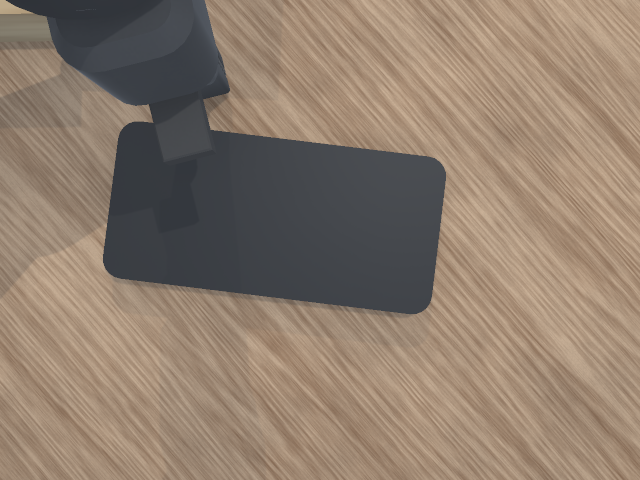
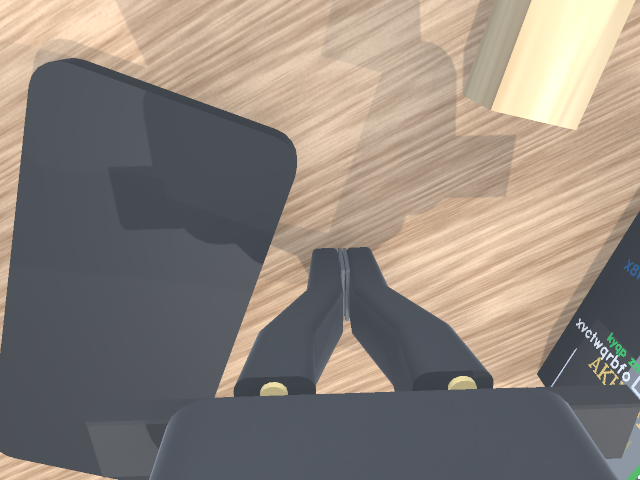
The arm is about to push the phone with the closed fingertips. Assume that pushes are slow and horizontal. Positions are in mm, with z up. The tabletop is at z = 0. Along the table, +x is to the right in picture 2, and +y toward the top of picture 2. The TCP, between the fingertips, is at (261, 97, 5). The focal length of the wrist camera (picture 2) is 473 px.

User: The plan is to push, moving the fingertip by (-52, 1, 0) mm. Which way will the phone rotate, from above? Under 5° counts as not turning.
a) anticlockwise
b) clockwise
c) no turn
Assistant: a
